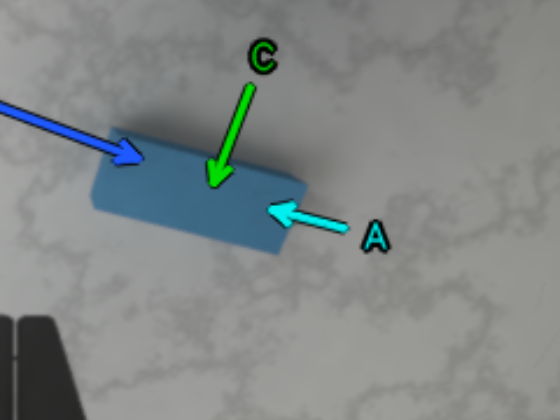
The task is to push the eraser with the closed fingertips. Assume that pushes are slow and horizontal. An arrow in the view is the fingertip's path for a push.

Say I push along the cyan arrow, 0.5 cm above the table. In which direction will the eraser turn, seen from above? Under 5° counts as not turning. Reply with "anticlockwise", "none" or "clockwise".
none
